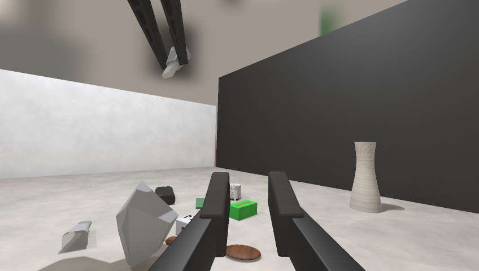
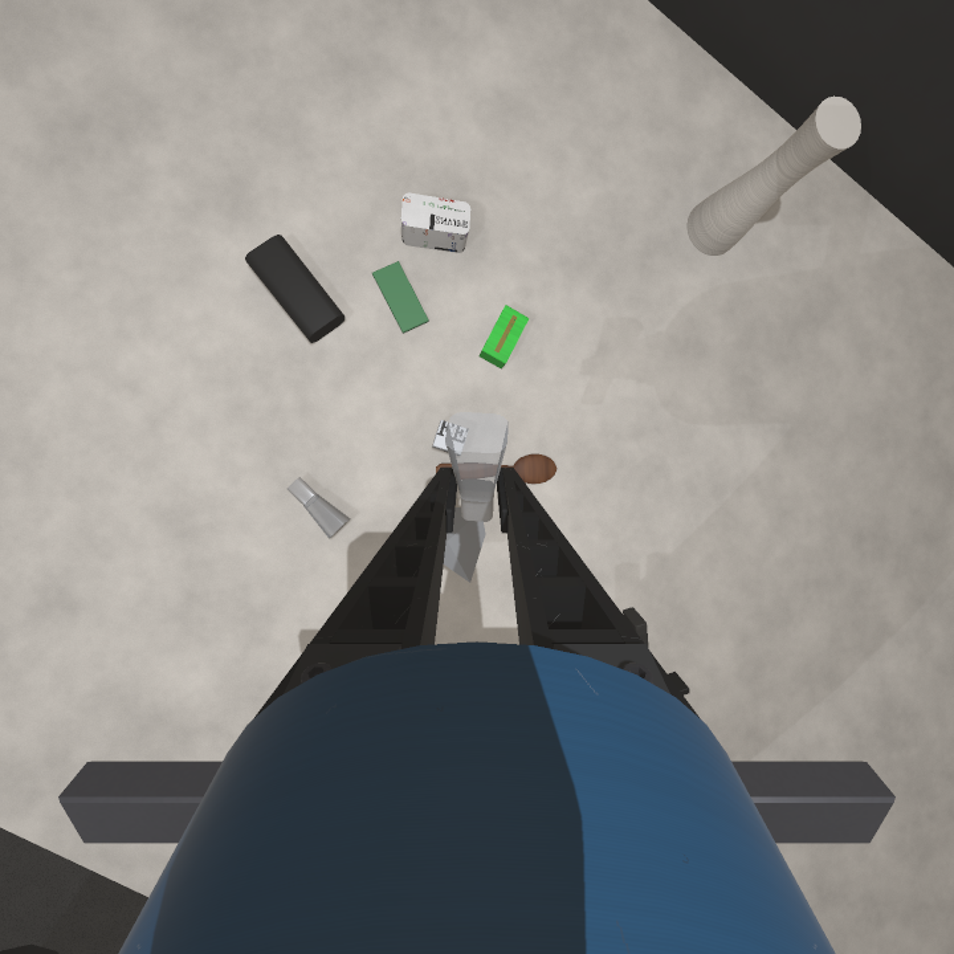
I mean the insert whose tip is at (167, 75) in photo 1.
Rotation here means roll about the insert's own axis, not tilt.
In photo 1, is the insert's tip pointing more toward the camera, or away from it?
toward

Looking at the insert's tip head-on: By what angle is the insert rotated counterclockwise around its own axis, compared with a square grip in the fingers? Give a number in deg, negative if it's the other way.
5.2

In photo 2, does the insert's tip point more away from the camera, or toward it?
away
